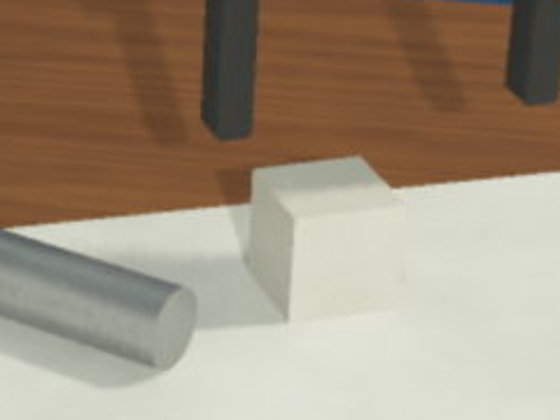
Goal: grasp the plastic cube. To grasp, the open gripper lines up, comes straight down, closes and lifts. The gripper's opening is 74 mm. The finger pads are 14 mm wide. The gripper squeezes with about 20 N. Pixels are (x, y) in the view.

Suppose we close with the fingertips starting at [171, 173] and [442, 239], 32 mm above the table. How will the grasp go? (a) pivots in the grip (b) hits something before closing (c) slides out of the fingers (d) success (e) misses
e
